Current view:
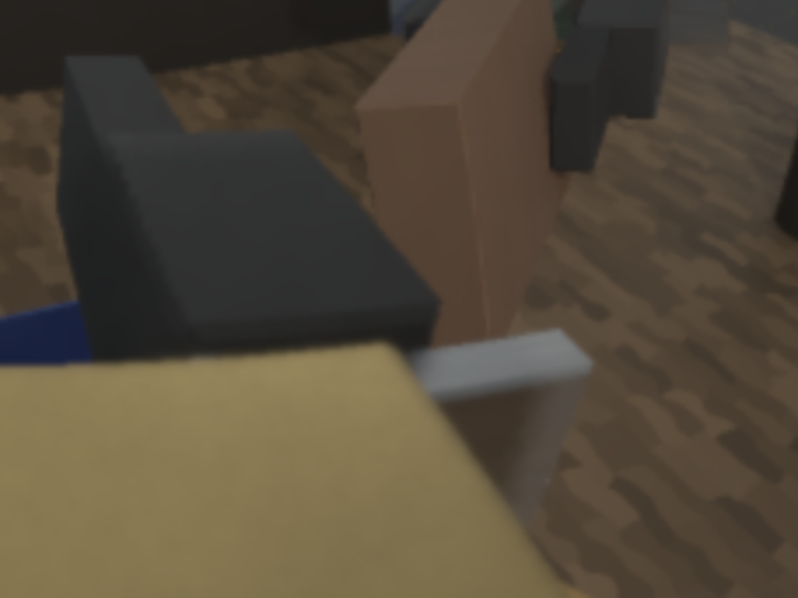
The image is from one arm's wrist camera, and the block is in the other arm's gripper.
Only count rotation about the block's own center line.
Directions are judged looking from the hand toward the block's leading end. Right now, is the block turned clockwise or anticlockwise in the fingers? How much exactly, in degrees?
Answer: Clockwise, 8°
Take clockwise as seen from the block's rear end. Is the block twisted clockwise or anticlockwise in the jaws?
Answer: Clockwise
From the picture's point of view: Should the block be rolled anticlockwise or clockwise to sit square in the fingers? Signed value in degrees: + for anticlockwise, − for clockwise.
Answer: -8
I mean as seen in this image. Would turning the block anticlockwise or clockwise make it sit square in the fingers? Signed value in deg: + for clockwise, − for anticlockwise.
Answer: 8
